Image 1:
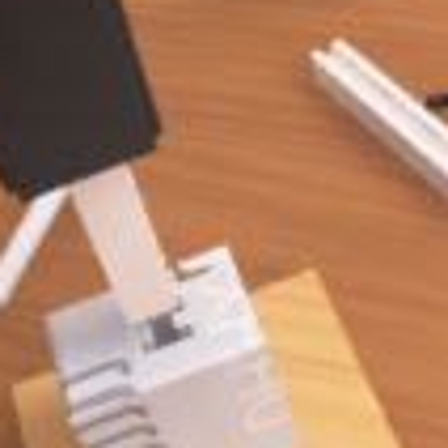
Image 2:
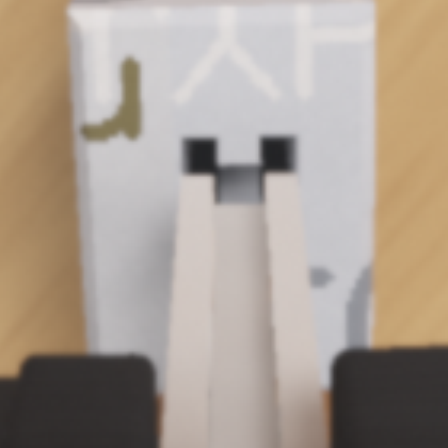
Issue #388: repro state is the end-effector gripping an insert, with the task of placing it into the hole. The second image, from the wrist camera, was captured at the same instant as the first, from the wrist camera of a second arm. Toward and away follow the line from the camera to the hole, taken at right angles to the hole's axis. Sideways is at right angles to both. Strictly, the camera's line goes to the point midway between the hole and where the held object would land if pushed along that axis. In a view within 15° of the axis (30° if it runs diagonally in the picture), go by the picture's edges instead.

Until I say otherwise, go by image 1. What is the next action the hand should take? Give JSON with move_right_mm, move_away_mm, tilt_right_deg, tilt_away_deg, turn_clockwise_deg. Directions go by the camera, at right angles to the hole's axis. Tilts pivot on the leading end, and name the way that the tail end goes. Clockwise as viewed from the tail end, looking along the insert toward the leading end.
{"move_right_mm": 0.0, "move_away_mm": 0.0, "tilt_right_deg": 0, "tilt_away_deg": 0, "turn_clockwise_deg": 0}
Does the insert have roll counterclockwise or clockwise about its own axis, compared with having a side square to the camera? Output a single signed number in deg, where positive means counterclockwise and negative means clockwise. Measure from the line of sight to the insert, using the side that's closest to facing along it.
-4
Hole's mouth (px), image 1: x=161, y=325
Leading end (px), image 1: x=149, y=297
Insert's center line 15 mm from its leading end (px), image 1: x=121, y=231
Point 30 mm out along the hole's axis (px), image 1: x=105, y=192
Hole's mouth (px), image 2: x=239, y=191
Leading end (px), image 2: x=240, y=227
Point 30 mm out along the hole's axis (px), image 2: x=243, y=385
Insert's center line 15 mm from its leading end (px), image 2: x=242, y=323
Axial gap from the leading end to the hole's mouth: 7.0 mm
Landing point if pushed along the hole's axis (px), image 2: x=239, y=190
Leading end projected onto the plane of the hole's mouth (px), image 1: x=161, y=325
